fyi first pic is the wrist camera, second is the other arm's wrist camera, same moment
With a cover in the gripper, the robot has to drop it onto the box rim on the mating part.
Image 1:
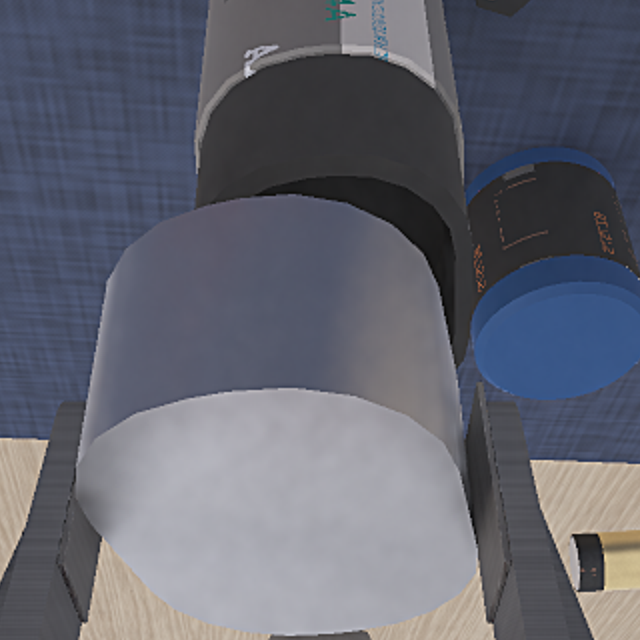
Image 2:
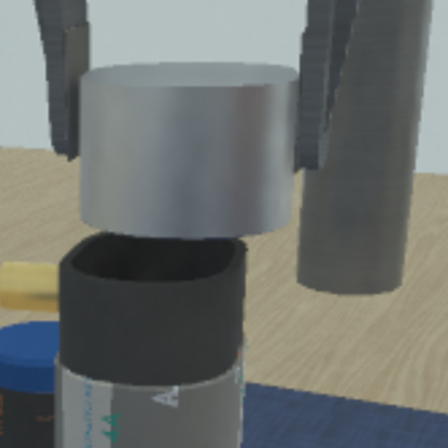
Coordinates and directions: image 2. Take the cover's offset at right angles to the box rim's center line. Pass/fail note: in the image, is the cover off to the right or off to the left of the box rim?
Off to the right
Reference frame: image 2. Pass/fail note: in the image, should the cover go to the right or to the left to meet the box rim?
To the left
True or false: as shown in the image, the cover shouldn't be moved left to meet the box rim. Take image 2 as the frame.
False
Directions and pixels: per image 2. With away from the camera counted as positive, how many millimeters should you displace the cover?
2.6 mm
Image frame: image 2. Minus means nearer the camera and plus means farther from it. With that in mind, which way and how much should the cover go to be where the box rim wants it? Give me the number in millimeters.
+2.6 mm
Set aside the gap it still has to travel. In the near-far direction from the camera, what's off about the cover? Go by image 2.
It's too near the camera.
